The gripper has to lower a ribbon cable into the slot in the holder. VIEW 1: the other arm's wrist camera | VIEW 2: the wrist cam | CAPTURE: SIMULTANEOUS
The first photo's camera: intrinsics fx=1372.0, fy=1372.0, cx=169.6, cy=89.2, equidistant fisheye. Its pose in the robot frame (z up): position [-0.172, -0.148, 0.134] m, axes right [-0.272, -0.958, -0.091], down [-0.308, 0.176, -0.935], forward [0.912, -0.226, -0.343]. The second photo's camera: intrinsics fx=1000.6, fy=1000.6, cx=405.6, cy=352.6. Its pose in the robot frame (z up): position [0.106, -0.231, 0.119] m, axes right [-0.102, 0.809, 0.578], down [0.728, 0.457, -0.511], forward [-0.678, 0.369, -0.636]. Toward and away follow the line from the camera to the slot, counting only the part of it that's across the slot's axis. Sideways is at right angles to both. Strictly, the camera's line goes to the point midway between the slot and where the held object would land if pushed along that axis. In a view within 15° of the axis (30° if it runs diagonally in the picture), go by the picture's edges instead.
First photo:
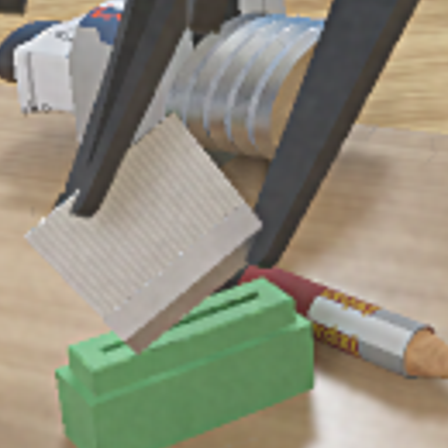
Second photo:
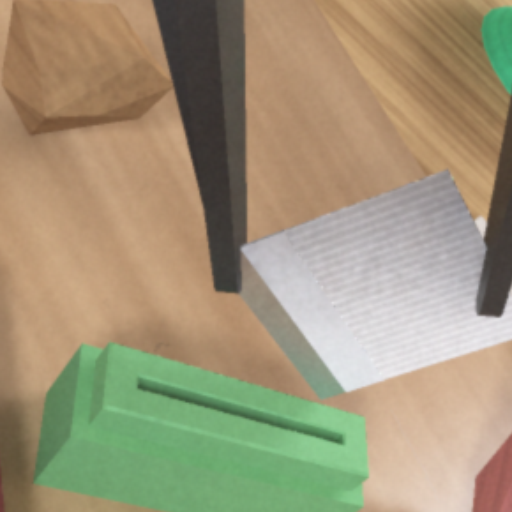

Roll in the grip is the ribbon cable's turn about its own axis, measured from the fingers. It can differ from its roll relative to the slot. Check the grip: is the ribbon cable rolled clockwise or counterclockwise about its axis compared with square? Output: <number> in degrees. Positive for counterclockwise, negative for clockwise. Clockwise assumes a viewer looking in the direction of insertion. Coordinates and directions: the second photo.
+6
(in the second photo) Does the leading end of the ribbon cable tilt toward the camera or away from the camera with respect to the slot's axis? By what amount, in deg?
toward, 19°
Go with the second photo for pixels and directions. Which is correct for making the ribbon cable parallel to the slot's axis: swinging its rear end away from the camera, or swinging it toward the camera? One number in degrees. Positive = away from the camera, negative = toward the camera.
-19
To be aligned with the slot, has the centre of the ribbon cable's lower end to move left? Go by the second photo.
no
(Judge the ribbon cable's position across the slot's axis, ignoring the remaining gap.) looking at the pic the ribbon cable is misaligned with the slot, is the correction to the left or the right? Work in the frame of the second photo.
to the right
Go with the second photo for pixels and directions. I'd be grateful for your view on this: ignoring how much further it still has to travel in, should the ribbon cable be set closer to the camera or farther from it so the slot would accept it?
closer
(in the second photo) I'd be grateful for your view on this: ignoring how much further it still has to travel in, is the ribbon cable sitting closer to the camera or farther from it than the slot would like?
farther
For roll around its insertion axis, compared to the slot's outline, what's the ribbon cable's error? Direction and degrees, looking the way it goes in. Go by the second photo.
Clockwise 9°
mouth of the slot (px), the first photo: (182, 321)
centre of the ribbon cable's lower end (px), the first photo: (205, 297)
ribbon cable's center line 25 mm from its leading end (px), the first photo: (121, 200)
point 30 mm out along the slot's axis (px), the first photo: (165, 158)
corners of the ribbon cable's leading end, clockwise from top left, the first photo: (140, 351), (270, 241), (271, 243), (141, 352)
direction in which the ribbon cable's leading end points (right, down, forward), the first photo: [0.53, 0.67, 0.52]
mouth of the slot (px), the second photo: (247, 411)
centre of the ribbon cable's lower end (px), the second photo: (270, 333)
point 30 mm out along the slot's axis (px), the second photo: (373, 287)
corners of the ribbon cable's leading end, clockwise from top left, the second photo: (215, 260), (318, 394), (318, 396), (214, 263)
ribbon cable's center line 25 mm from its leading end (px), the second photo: (445, 273)
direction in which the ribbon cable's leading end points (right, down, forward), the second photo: [-0.92, 0.29, 0.27]
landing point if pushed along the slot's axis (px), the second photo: (242, 362)
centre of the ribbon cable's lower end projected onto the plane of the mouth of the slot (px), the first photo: (209, 338)
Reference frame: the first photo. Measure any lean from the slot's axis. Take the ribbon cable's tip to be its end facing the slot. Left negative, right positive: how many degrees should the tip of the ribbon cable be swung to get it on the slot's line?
-27°
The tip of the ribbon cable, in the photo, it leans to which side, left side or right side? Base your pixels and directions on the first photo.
right
